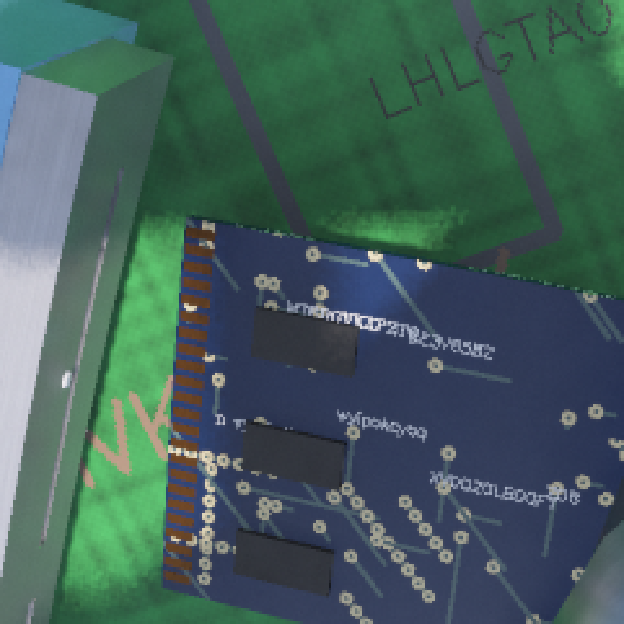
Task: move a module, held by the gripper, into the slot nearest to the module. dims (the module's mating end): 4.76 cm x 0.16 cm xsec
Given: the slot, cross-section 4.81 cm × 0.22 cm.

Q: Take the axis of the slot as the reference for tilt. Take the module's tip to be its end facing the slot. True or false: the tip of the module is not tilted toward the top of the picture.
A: True
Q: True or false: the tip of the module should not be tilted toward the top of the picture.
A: False
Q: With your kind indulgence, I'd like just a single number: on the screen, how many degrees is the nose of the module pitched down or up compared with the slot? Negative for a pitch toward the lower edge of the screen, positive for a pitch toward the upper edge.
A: -5°
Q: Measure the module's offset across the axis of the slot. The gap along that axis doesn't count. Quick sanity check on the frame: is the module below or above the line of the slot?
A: Below
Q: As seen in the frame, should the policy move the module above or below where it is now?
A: Above
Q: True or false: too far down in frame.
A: True
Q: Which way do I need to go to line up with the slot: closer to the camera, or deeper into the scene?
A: Closer to the camera.
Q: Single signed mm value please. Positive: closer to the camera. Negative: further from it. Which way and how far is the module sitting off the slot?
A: -9.7
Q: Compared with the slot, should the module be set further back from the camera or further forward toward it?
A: Further forward
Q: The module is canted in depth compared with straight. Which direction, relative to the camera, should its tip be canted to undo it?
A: Toward the camera
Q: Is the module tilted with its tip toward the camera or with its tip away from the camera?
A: It's tilted 12° with its tip away from the camera.
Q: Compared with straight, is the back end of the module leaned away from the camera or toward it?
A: Toward the camera
